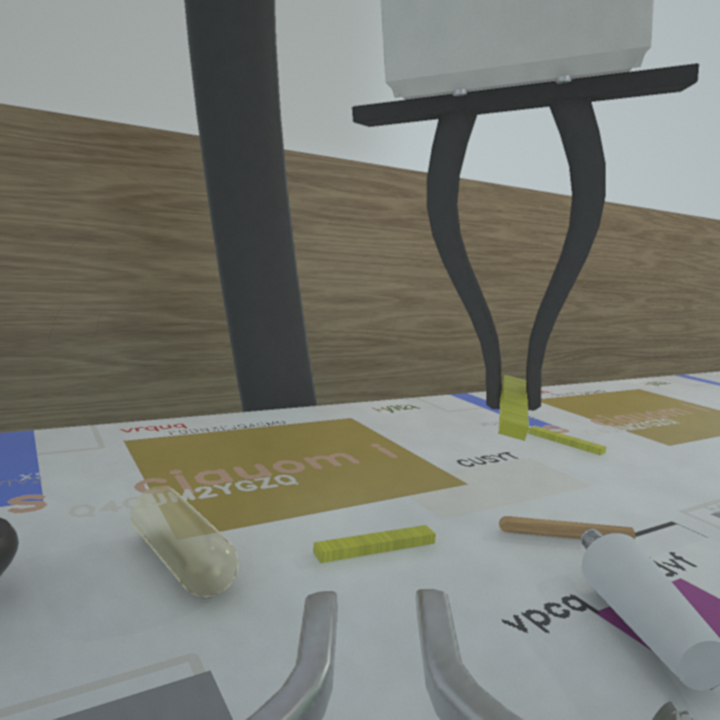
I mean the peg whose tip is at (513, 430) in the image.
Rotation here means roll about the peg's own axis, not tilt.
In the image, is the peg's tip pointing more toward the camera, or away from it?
Toward

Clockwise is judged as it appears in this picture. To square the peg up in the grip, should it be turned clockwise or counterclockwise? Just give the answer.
Counterclockwise

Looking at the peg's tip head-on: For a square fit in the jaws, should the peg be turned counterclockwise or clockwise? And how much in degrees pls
Counterclockwise, 15°
